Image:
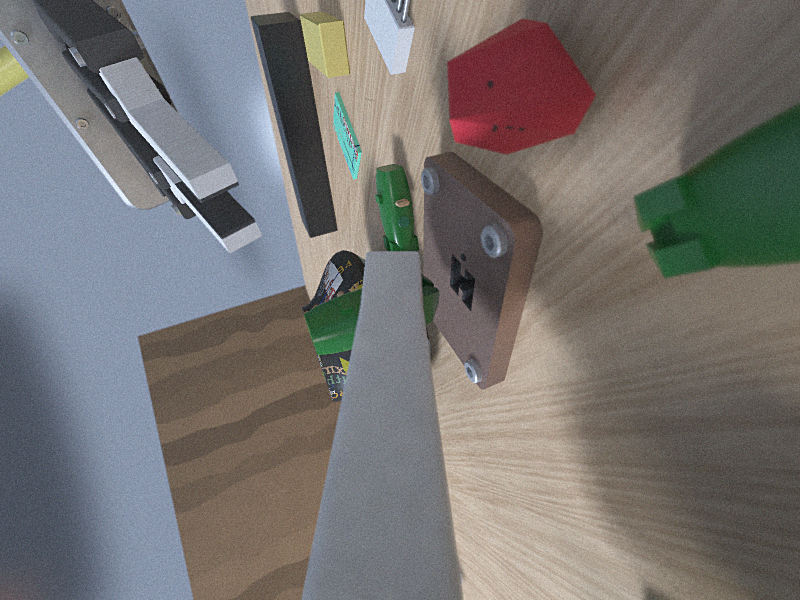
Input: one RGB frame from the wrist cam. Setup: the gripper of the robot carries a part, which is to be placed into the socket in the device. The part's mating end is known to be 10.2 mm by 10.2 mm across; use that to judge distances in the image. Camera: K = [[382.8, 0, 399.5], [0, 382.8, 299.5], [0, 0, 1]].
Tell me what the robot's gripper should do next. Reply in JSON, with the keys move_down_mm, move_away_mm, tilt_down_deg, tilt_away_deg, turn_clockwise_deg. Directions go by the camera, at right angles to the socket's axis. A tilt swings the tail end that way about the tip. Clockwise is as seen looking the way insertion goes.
{"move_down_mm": -0.1, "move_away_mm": -0.1, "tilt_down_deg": 0, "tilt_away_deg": 0, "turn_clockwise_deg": 0}
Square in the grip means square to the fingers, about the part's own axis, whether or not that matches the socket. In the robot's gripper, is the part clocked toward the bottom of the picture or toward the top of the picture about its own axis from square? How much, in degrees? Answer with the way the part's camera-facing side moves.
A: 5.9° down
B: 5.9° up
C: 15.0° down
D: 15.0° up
B
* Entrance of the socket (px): (461, 282)
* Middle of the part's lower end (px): (435, 292)
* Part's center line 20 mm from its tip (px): (364, 315)
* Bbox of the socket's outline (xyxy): [450, 258, 473, 306]
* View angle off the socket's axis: 65.4°
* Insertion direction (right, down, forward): [0.91, -0.31, 0.26]
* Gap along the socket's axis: 8.0 mm
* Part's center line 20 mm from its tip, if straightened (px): (364, 316)
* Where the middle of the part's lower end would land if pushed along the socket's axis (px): (461, 283)
